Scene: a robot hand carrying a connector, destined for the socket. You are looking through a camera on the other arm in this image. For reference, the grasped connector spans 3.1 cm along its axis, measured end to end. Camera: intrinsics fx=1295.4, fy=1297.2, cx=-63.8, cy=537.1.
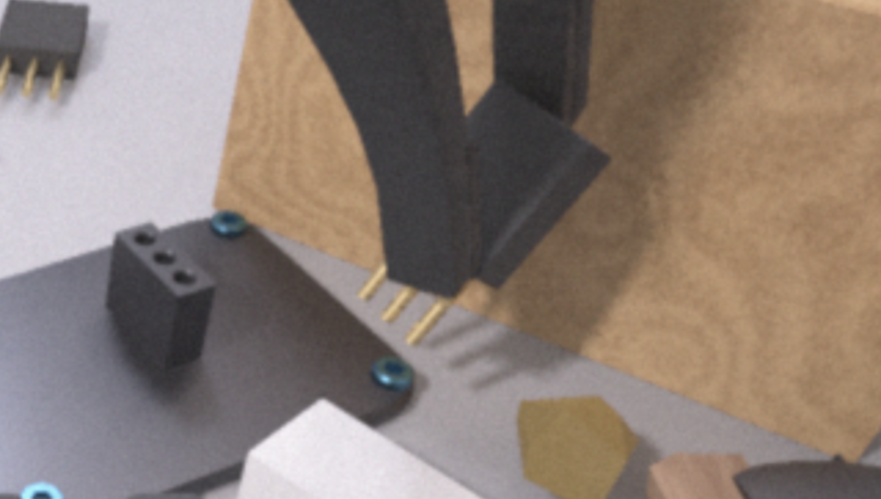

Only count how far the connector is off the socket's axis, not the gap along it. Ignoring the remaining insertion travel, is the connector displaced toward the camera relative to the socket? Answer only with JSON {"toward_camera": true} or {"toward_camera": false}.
{"toward_camera": true}

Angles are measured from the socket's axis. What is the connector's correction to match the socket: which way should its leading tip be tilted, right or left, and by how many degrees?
Right, 24 degrees

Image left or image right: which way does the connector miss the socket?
Image right

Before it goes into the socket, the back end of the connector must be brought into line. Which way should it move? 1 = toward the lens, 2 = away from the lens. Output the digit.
1

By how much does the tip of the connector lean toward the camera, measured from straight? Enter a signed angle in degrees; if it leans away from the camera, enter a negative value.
23°

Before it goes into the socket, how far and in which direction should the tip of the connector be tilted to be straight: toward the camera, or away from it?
23° away from the camera
